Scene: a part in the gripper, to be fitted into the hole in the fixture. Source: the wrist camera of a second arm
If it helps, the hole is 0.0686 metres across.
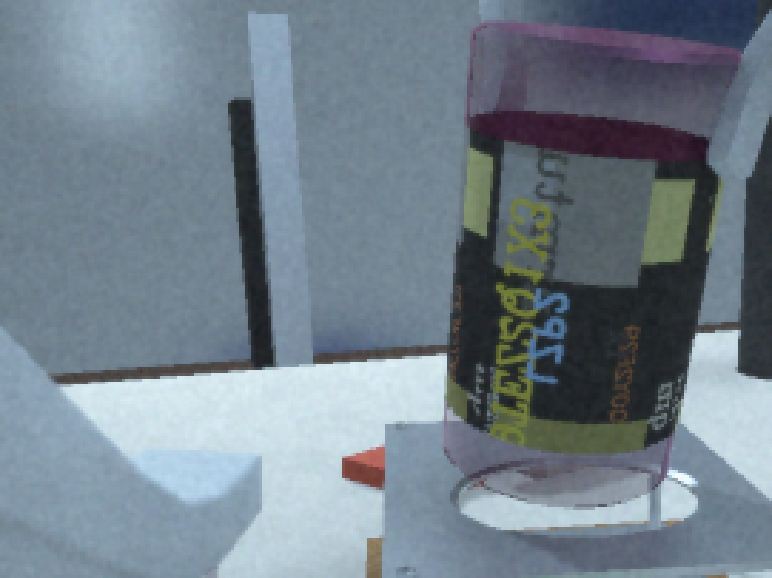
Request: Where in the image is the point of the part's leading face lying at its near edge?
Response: (551, 506)
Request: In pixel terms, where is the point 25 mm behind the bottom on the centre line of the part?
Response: (565, 373)
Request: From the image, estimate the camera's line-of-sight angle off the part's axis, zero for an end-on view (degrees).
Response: 63.6
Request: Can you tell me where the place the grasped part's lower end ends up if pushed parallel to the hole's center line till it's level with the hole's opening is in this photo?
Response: (555, 485)
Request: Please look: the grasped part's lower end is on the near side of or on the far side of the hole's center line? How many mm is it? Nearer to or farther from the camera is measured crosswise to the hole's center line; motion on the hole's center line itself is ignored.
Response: Hard to tell from this view: somewhere between 2.0 mm to the far side and 13.0 mm to the far side. I'd look again from closer, or from another side.
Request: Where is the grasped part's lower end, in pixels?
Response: (554, 453)
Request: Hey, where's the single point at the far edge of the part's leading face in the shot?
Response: (558, 410)
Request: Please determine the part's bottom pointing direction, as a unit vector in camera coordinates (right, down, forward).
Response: [-0.10, 0.89, 0.45]
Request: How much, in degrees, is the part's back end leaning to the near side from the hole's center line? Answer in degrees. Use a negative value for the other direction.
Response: 10.5
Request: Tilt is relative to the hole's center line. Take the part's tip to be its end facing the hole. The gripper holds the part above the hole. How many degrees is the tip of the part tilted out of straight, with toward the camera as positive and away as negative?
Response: -10.5°
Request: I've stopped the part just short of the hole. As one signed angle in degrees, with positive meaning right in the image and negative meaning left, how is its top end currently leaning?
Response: 7.1°
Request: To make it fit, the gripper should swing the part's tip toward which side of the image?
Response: Right
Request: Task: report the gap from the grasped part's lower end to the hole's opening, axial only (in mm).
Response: 9.7
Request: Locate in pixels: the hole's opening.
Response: (576, 491)
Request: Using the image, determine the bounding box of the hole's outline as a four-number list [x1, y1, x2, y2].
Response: [457, 458, 698, 534]
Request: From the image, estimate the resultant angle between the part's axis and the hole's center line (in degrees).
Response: 12.6
